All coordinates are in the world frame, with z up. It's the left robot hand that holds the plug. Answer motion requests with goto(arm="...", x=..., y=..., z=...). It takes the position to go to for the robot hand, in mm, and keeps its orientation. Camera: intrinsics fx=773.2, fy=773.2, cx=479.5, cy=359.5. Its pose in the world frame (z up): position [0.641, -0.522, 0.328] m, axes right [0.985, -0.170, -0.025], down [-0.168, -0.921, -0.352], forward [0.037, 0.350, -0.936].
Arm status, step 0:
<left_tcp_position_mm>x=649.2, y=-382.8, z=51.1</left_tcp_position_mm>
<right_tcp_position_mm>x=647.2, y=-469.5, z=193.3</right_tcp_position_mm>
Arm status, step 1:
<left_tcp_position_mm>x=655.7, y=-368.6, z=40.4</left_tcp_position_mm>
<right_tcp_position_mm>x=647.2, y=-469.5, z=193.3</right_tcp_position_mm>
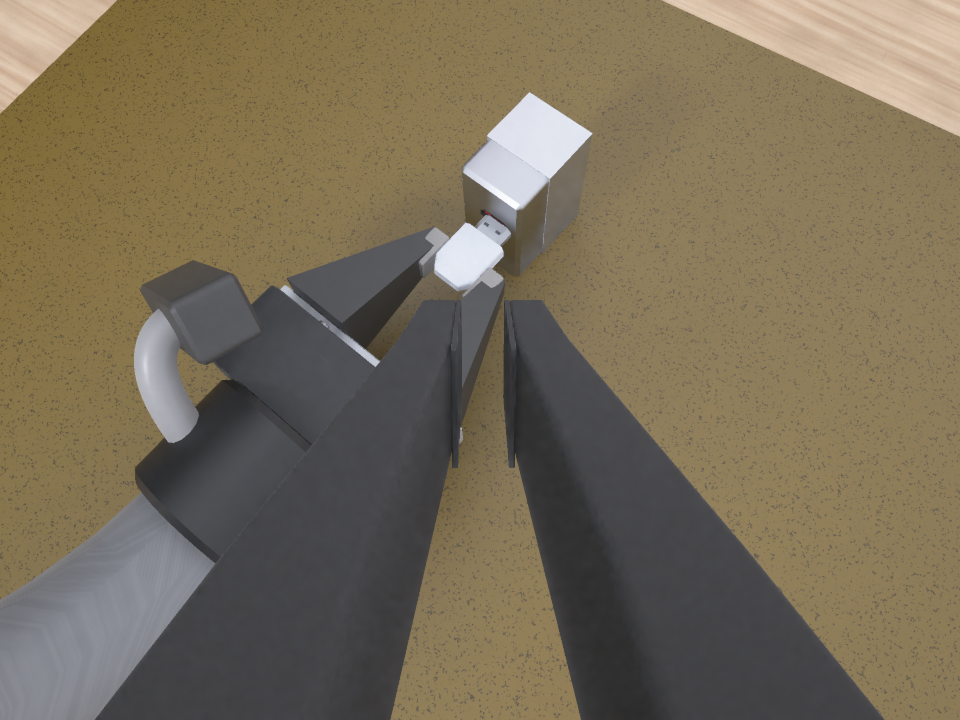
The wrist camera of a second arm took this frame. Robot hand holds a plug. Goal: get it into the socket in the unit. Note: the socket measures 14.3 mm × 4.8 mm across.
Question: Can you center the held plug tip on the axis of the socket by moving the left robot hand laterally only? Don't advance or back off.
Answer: goto(arm="left", x=653.6, y=-366.1, z=38.7)

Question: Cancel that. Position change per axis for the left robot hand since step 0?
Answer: x=6.5, y=14.2, z=-10.7
